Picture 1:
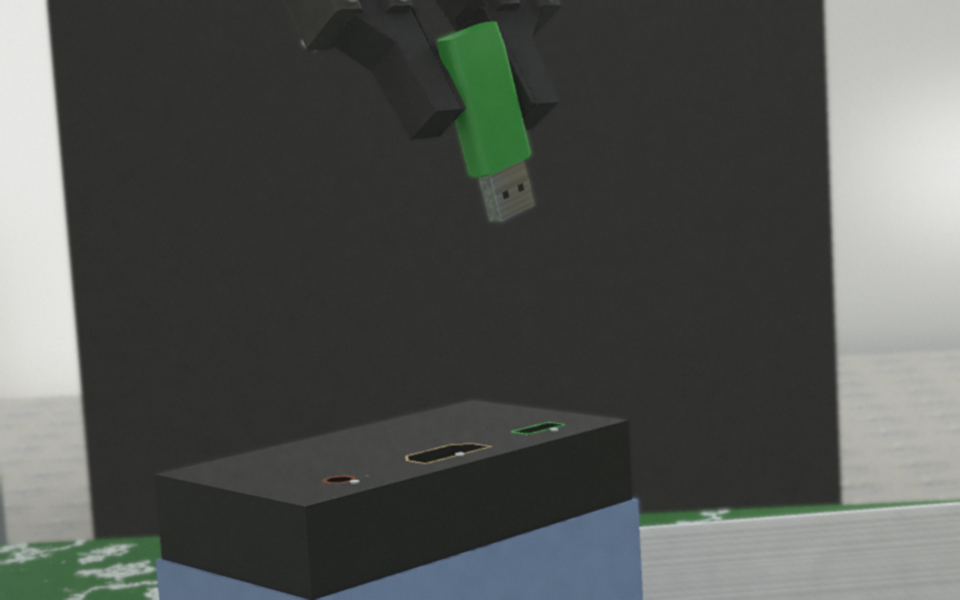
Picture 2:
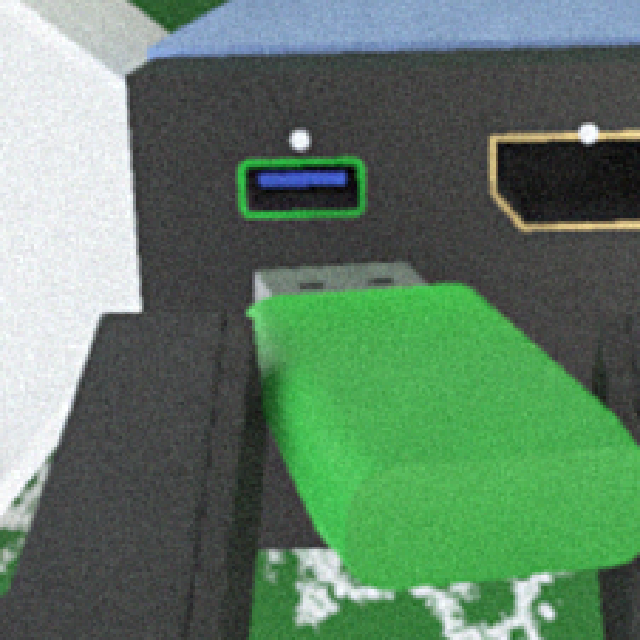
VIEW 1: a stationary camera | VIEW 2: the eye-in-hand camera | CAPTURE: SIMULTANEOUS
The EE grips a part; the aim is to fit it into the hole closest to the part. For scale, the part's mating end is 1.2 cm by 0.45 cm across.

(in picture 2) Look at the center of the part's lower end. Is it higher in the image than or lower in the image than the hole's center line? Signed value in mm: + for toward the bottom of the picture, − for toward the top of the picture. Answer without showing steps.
-2

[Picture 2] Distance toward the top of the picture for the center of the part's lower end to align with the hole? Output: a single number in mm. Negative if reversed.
-2

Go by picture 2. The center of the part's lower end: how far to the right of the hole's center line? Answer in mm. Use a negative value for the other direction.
6
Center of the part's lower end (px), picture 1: (512, 213)
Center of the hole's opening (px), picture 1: (538, 428)
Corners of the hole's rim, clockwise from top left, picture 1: (512, 431), (548, 422), (563, 424), (527, 434)
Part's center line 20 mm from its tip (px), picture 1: (492, 134)
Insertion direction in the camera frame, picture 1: [0.06, 0.99, 0.12]
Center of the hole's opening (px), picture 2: (302, 188)
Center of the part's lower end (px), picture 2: (331, 293)
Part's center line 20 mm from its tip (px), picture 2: (389, 369)
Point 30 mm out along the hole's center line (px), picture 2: (277, 248)
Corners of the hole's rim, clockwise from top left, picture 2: (243, 166), (358, 163), (360, 209), (246, 212)
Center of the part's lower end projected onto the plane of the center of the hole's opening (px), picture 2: (359, 170)
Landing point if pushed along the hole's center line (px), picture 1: (525, 433)

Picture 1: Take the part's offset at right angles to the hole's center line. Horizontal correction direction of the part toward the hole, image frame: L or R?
R
